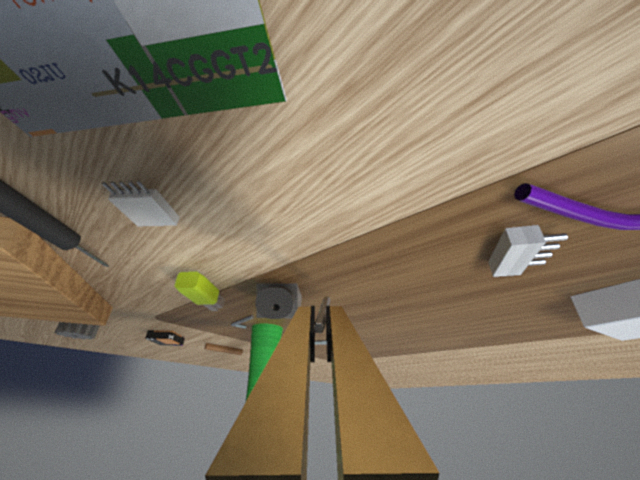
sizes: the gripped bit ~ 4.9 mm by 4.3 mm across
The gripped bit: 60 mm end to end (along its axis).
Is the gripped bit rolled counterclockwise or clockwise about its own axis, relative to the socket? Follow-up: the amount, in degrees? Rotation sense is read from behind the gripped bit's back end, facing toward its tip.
Hard to tell from this view: somewhere between 22° clockwise and 9° counterclockwise. A closer look or another angle would help.

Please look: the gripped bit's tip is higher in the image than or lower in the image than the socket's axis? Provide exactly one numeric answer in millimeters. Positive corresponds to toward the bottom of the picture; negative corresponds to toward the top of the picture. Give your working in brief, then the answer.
Tip at (326, 299), socket at (276, 307)
Gap along the axis ≈ 1.1 mm
Pushed straight in, it lands at (326, 299)
Its miss has a component of 9.3 px toward the top of the picture
Scale that way ≈ 1.56 px/mm
Offset = 9.3 / 1.56 = 6.0 mm
Answer: -6.0
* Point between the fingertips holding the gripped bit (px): (320, 318)
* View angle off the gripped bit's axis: 12°
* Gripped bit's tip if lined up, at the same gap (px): (275, 308)
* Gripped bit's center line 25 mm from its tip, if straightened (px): (324, 308)
